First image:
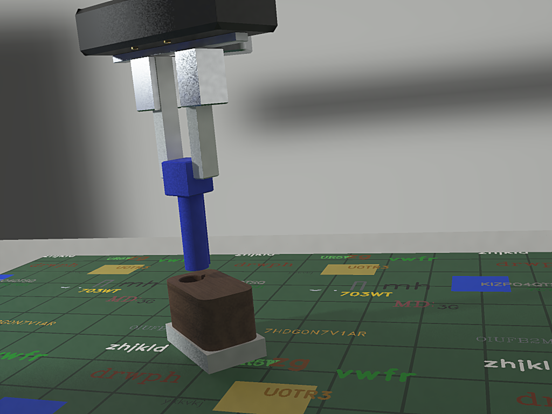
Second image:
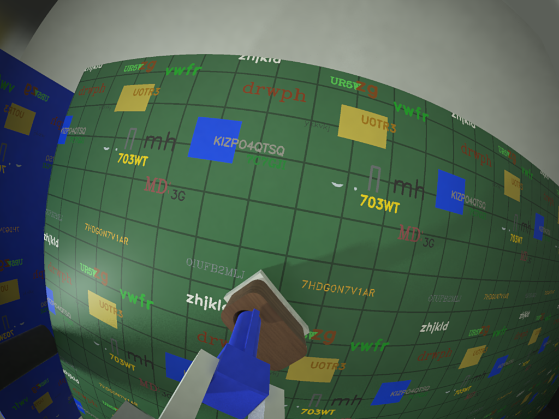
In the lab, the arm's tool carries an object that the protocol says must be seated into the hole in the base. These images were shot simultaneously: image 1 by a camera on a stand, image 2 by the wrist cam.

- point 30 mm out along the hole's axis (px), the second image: [238, 339]
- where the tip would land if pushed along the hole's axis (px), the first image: [198, 277]
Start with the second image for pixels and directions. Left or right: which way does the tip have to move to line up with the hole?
left
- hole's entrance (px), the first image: [191, 278]
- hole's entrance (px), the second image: [245, 320]
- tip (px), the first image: [197, 267]
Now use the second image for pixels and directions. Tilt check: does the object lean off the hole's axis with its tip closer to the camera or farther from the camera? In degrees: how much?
closer, 1°
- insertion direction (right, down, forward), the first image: [0.09, 0.98, 0.17]
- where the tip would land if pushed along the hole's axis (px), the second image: [250, 317]
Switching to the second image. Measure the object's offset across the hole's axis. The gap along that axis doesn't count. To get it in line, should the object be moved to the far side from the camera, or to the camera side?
To the far side from the camera, 4.5 mm.
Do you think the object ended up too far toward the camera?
Yes
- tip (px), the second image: [249, 321]
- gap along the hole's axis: 7.5 mm
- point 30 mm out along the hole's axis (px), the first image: [187, 239]
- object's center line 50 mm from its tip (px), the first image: [190, 202]
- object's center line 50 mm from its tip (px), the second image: [239, 360]
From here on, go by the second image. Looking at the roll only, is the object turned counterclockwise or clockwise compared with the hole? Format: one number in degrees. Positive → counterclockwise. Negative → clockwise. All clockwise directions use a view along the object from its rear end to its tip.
21
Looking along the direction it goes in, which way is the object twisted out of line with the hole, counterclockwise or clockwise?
It's twisted 21° counterclockwise out of line.
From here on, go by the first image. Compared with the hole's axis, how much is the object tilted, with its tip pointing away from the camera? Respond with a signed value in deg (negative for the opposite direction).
1
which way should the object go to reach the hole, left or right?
left
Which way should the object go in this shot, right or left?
It should go left.
